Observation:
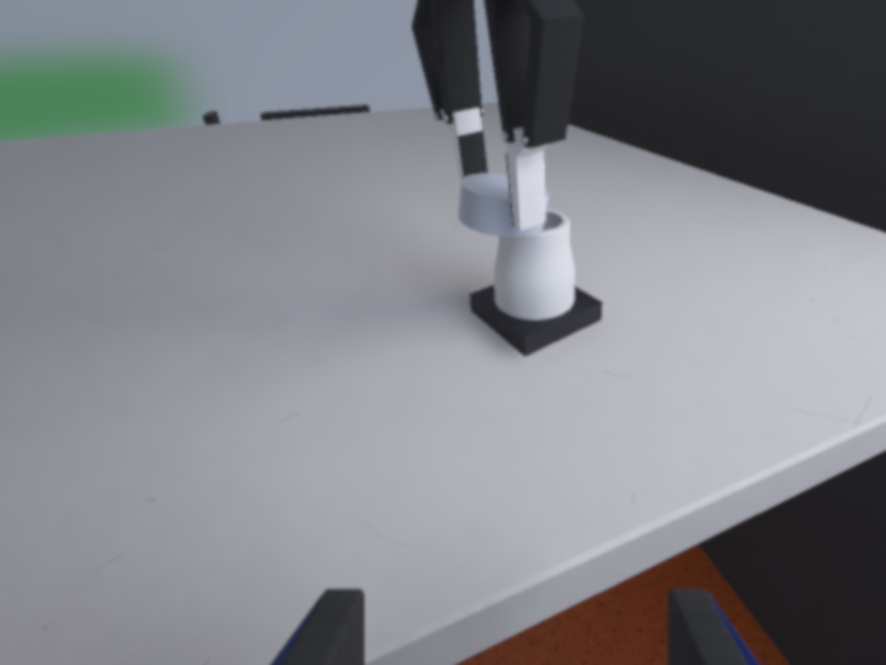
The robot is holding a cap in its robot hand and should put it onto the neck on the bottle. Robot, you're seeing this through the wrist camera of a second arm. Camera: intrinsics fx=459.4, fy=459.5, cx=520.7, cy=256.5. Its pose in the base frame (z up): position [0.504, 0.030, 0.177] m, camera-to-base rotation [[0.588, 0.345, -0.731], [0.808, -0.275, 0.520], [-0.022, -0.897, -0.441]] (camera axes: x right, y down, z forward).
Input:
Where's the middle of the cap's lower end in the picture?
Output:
x=500, y=220
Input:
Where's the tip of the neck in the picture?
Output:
x=533, y=220
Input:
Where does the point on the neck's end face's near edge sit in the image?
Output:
x=535, y=233
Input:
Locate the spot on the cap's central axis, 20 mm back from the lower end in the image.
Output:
x=505, y=187
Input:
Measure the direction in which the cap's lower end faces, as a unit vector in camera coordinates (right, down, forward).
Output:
[-0.14, 0.90, 0.42]
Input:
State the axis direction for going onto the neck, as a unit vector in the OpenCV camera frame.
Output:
[0.02, 0.90, 0.44]
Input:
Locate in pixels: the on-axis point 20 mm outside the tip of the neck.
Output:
x=533, y=189
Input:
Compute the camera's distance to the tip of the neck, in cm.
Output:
28.8 cm
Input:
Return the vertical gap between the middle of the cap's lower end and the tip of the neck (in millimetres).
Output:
6 mm
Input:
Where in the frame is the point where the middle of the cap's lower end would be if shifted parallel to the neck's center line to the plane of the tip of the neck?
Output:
x=501, y=229
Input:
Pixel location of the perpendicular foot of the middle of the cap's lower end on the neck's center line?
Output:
x=533, y=211
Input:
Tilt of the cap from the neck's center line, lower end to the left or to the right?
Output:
left
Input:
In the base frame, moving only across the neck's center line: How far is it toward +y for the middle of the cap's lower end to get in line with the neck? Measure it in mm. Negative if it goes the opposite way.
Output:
24
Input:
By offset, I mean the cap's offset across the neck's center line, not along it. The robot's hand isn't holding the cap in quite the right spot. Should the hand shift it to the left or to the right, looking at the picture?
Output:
It should shift it to the right.
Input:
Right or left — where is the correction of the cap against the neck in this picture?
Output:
Right
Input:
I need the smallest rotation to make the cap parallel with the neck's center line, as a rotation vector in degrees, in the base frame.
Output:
[8, -5, 0]
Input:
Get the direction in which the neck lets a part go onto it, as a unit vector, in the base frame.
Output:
[0.00, 0.00, -1.00]
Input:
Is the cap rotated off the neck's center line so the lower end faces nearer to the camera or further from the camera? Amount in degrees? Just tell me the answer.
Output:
nearer, 1°
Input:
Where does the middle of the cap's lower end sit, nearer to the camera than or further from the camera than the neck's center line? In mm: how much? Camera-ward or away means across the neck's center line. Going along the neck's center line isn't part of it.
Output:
Can't tell exactly from this view: probably between 17 mm nearer and 3 mm nearer. I'd look again from closer, or from another side.
